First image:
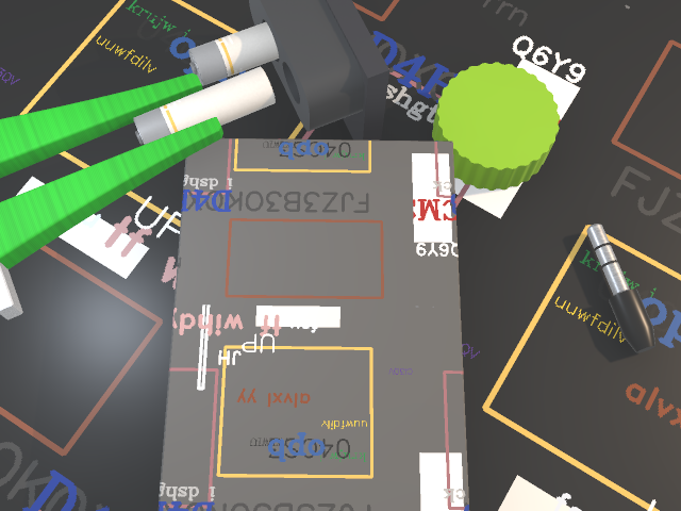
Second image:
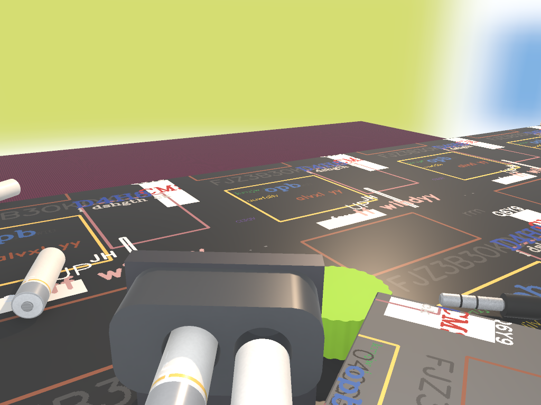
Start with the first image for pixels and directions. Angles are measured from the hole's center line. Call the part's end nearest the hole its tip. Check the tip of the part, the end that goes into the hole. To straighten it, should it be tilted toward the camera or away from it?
Away from it
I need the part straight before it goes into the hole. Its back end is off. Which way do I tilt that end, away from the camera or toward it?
Toward the camera.
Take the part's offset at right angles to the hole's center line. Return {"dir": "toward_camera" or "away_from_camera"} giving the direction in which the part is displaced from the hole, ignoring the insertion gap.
{"dir": "toward_camera"}
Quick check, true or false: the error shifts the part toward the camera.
True
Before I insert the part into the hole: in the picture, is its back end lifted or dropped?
Dropped
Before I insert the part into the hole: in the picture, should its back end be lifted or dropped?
Lifted
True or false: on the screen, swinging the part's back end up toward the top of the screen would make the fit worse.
False
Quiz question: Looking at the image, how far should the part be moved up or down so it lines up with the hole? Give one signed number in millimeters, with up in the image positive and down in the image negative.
-2.4 mm
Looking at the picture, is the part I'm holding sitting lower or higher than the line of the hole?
higher
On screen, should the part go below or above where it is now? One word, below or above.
below
